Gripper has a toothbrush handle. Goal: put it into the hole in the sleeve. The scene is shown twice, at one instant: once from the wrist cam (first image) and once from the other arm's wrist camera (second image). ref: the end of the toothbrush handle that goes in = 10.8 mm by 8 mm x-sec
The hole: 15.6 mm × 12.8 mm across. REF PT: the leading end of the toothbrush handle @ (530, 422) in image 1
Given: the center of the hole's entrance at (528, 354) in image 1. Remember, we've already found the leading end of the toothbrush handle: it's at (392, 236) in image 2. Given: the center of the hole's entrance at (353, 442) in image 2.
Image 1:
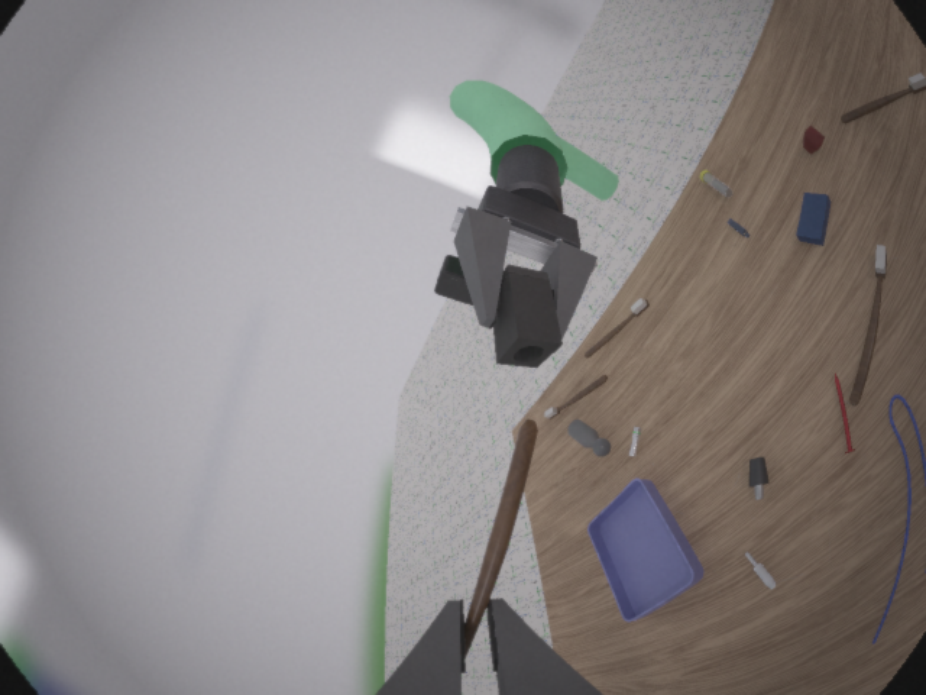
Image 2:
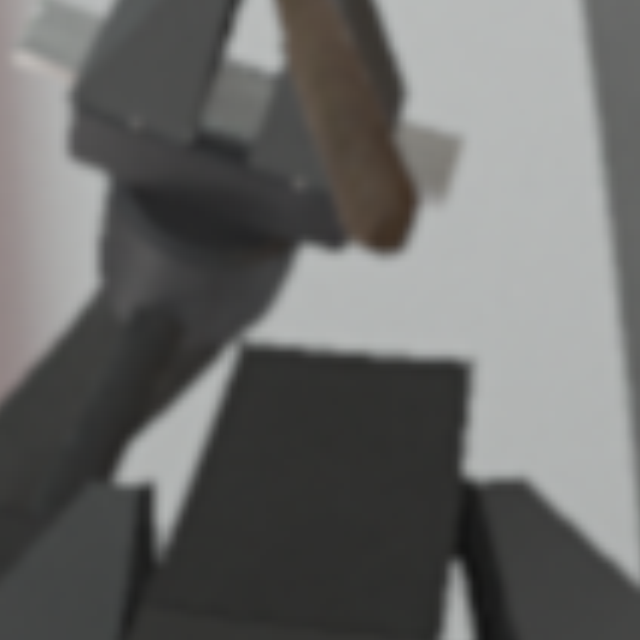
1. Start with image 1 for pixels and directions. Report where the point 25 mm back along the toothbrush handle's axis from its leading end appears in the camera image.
(516, 477)
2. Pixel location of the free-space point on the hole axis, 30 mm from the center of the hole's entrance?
(536, 417)
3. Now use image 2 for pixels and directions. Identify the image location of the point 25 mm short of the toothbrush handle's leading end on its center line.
(349, 129)
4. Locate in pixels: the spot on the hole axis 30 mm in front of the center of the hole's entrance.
(388, 277)
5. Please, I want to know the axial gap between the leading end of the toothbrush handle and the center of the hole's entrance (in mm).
30.4
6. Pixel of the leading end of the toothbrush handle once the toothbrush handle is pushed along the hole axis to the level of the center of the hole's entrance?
(356, 400)
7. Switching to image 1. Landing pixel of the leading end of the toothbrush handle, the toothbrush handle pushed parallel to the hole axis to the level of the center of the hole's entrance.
(523, 360)
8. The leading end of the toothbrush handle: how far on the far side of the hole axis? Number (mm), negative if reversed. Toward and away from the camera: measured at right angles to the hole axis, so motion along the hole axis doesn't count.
5.1
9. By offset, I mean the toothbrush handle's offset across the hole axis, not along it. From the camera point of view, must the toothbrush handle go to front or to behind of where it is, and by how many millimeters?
To front, 5.1 mm
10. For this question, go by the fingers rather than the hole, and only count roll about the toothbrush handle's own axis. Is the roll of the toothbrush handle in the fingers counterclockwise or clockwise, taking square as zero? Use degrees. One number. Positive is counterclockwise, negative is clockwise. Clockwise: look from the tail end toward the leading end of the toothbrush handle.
-1
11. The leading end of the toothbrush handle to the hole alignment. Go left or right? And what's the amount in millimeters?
2.7 mm right
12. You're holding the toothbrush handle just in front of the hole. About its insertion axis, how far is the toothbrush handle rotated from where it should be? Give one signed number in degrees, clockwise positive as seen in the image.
-16°
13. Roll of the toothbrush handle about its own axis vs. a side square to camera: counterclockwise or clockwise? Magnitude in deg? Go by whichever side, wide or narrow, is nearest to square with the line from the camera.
Can't tell exactly from this view: probably between 23° clockwise and 4° counterclockwise. A closer look or another angle would help.
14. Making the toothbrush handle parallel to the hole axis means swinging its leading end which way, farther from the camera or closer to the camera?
closer
